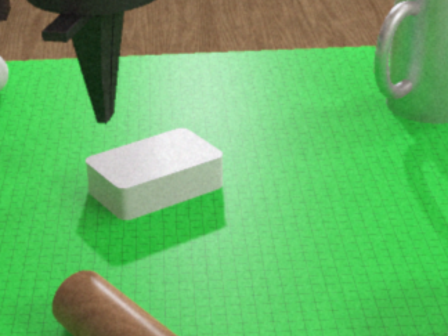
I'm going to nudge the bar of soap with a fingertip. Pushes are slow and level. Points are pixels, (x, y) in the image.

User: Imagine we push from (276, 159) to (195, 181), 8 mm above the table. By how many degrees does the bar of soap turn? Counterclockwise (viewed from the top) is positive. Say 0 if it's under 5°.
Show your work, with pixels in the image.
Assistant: In the image, it goes mostly left.
The center of mass is at (154, 172). Projected to the push's height, it's at (155, 176).
The push's line passes below the center of mass.
Pushing left, below the center of mass, turns it clockwise.
Answer: -15
